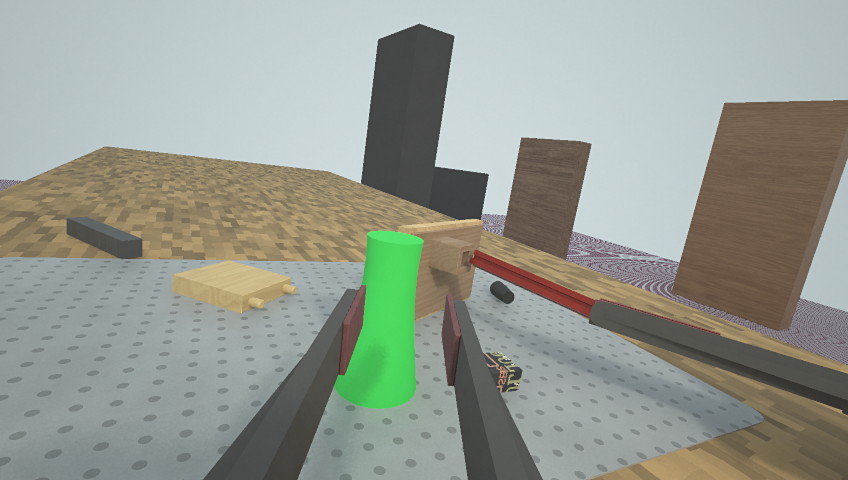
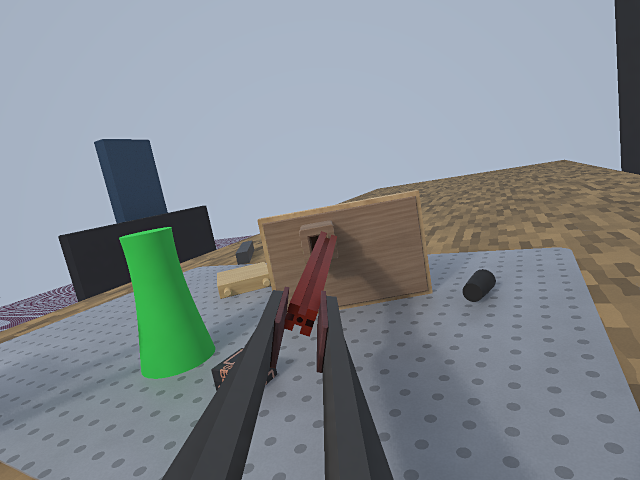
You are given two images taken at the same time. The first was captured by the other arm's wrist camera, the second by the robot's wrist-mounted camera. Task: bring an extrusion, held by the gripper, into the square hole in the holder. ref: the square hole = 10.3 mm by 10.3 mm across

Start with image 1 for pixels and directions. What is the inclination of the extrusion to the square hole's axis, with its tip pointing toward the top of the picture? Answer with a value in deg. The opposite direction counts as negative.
+6

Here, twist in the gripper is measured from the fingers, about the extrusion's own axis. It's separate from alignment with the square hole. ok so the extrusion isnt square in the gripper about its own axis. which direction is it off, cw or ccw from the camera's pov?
cw

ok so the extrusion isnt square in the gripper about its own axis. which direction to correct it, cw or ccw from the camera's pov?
ccw

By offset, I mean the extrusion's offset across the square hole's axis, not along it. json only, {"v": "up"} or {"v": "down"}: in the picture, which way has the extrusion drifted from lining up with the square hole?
{"v": "up"}

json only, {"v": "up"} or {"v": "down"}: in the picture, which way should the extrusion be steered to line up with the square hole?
{"v": "down"}

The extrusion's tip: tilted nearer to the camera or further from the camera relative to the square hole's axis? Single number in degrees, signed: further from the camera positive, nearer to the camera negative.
+6

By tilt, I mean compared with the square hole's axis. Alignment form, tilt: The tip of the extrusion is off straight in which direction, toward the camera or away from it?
The tip is off straight by 6° away from the camera.

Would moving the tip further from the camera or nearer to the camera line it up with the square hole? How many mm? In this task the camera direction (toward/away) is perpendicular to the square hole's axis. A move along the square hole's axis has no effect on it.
Nearer, 4.4 mm

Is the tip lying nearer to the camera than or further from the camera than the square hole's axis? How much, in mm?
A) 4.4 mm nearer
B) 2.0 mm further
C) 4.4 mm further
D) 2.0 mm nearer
C

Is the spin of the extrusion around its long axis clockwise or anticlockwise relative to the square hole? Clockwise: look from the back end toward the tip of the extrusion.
Clockwise

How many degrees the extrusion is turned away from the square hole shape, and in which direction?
28° clockwise
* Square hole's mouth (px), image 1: x=465, y=259
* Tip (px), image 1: x=474, y=258
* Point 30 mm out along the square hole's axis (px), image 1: x=504, y=271
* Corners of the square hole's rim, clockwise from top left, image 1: x=463, y=253, x=470, y=251, x=468, y=265, x=460, y=267
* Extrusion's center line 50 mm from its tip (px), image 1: x=537, y=285
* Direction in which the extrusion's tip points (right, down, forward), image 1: [-0.72, -0.32, 0.62]
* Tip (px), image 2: x=326, y=241
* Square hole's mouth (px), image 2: x=319, y=244
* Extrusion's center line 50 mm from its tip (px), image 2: x=316, y=270
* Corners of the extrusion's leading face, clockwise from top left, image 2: x=321, y=231, x=337, y=236, x=332, y=251, x=316, y=246
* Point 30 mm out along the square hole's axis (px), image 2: x=319, y=254
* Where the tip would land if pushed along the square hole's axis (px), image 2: x=326, y=240
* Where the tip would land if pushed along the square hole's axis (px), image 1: x=469, y=256
